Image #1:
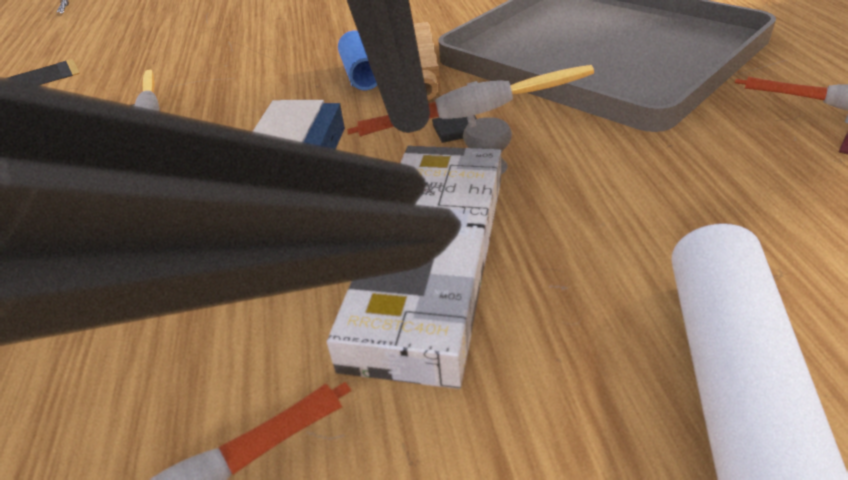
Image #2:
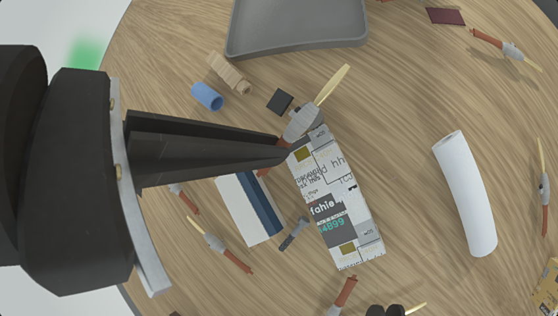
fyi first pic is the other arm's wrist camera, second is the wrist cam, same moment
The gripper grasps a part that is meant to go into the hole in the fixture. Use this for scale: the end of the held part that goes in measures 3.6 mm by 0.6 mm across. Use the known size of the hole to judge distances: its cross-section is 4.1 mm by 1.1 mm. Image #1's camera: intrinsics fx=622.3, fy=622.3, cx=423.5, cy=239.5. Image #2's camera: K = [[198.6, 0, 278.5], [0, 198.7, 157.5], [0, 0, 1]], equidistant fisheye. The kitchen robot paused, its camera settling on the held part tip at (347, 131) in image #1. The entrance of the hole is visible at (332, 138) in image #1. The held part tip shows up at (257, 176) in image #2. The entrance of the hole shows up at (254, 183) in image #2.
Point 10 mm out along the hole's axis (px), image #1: (356, 138)
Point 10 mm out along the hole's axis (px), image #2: (263, 176)
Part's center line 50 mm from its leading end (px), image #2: (298, 124)
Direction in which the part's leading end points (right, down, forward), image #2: [-0.58, 0.69, 0.43]
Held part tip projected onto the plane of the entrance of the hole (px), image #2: (251, 179)
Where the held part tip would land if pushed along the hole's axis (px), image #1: (333, 131)
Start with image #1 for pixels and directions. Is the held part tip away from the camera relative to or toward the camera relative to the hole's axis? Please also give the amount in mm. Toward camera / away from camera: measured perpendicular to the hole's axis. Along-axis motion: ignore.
Away, 1.8 mm
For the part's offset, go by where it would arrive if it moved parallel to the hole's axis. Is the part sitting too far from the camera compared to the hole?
Yes
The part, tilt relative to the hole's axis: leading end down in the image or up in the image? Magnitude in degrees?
Down, 14°
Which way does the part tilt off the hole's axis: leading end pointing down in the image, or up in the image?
Down
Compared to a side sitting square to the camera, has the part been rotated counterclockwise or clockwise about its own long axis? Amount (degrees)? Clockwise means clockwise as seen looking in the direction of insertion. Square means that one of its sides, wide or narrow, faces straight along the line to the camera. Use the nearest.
Hard to tell from this view: probably between 24° counterclockwise and 76° counterclockwise. A closer look or another angle would help.
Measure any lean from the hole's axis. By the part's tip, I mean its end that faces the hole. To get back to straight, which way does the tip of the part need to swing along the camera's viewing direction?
Away from the camera
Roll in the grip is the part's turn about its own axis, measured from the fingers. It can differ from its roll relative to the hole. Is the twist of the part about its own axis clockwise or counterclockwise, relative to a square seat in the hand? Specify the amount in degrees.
Hard to tell from this view: somewhere between 31° clockwise and 21° counterclockwise. I'd look again from closer, or from another side.
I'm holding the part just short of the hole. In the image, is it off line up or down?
up
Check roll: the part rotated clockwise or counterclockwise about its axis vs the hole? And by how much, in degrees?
Can't tell exactly from this view: probably between 4° clockwise and 48° counterclockwise. I'd look again from closer, or from another side.
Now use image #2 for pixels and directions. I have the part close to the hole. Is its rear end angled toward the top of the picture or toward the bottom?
Top
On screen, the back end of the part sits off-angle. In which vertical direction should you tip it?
Down
